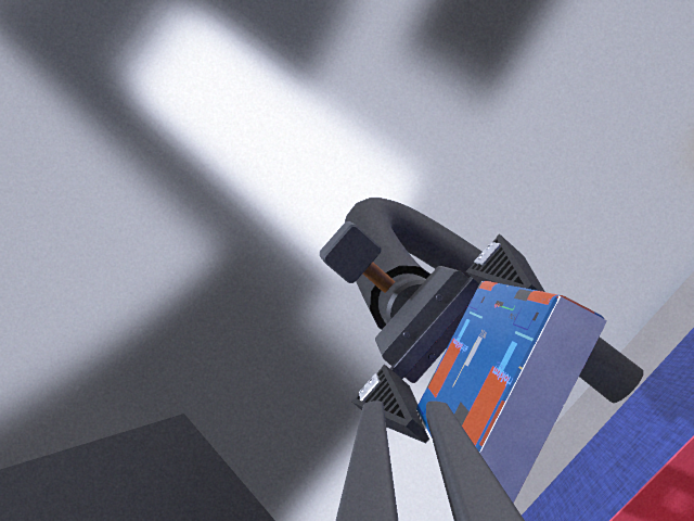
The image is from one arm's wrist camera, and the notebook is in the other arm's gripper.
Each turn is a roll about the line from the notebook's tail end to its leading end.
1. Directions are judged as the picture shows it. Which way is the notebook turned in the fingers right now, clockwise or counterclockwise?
Counterclockwise

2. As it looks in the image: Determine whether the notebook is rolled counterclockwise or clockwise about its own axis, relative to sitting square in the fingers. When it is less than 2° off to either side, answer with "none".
Counterclockwise

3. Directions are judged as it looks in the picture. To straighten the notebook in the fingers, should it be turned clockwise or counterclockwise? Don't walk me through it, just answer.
Clockwise
